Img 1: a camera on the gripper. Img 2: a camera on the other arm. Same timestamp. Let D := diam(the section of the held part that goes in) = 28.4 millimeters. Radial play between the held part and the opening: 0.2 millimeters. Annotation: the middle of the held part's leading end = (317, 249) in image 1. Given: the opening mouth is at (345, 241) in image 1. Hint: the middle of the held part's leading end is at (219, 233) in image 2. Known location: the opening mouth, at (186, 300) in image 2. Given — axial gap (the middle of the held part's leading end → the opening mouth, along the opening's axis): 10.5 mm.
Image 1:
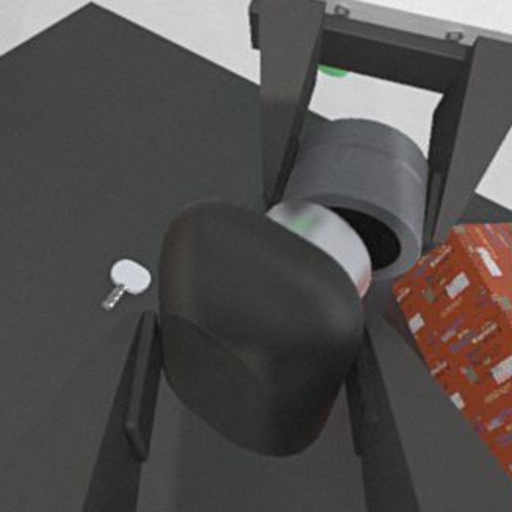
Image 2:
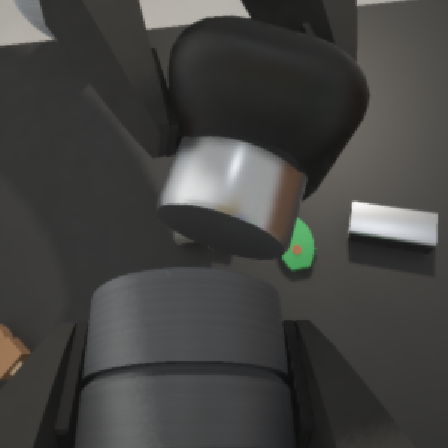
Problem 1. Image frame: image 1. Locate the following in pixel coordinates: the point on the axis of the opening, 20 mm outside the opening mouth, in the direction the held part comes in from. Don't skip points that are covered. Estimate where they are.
(330, 312)
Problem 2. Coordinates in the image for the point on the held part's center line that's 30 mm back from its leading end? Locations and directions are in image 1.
(240, 345)
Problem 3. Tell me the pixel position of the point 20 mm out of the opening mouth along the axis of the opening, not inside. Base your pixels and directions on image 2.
(187, 213)
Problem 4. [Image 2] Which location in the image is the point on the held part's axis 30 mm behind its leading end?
(259, 112)
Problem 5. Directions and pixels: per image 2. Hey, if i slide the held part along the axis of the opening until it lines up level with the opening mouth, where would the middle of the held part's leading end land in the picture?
(221, 284)
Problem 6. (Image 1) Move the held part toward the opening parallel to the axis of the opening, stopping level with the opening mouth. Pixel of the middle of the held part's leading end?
(326, 213)
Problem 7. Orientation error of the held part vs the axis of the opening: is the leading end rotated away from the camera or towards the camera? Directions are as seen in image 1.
away
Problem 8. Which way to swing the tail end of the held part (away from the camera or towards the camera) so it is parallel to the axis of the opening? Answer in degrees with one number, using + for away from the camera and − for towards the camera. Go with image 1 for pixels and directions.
10
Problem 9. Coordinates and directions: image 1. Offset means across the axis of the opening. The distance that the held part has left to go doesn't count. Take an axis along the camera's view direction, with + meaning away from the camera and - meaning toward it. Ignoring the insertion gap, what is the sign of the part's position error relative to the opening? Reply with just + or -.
-
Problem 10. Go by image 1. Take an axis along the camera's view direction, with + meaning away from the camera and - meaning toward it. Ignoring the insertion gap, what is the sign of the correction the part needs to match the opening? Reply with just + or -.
+
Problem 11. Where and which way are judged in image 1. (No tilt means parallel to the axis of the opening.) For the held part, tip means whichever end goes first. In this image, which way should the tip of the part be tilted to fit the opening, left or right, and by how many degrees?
Left, 19 degrees
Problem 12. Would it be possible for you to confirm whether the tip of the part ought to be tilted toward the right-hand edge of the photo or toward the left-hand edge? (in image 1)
It ought to be tilted toward the left-hand edge.
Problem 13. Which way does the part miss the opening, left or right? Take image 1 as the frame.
left
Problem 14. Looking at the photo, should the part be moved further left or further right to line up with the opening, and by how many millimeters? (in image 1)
Further right, 6.2 mm
